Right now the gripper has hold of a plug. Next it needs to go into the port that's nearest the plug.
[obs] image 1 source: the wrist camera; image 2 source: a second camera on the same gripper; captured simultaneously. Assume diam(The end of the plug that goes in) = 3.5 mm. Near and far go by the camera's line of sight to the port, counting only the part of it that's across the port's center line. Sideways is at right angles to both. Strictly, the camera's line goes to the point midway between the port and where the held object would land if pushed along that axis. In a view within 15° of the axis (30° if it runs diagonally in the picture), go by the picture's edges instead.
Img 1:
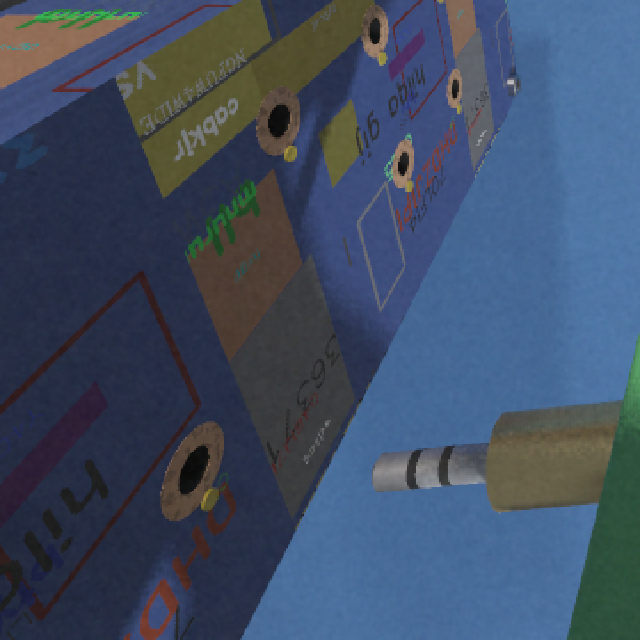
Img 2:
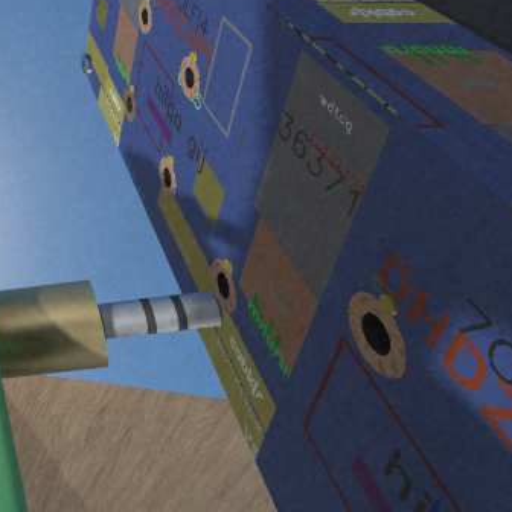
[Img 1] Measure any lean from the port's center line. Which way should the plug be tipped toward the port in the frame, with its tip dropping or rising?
rising

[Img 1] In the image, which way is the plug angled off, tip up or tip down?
Tip down

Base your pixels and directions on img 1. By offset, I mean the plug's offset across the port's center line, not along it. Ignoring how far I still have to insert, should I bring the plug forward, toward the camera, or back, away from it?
I should bring it forward.

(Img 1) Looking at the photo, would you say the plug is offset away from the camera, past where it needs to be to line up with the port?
Yes

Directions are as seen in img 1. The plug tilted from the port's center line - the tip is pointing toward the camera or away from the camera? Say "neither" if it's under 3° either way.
away

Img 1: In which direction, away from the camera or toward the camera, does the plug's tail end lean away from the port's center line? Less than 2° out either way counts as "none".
toward
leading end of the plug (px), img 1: (378, 472)
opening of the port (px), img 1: (194, 469)
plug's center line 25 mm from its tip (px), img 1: (605, 450)
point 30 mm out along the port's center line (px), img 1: (482, 472)
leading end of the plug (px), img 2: (218, 307)
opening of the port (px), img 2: (375, 333)
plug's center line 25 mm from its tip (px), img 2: (4, 332)
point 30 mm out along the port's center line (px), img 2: (115, 331)
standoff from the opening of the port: 18.0 mm
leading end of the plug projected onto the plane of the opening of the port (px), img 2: (374, 308)
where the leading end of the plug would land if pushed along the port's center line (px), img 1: (209, 471)
